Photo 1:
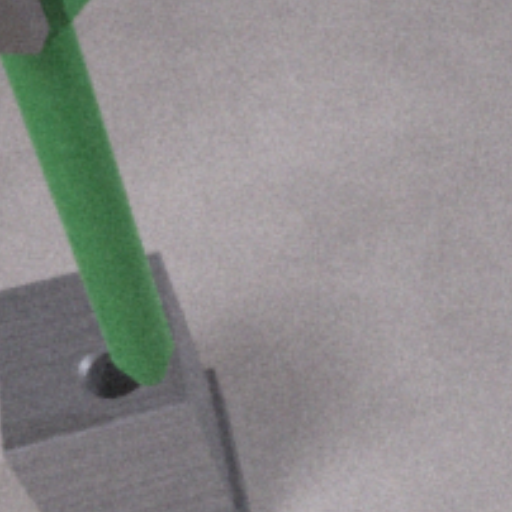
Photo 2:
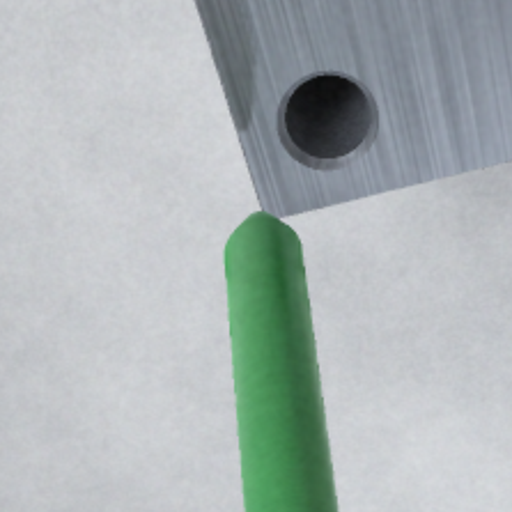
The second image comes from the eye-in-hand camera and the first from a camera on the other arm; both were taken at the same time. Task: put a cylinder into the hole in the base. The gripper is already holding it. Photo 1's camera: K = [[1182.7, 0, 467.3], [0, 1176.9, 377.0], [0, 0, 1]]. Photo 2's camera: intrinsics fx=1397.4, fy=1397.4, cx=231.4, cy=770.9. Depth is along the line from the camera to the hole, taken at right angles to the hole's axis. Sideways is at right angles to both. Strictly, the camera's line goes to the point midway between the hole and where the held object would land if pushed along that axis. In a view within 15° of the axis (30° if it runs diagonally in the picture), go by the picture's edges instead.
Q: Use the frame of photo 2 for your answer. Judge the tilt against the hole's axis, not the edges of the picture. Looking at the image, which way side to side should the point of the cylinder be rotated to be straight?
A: Right

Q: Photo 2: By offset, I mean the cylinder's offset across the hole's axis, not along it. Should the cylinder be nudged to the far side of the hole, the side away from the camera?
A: No

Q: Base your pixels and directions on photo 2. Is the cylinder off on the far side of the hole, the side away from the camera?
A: Yes

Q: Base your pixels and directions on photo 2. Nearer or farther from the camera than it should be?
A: farther

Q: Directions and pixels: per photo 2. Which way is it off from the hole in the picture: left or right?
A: Left
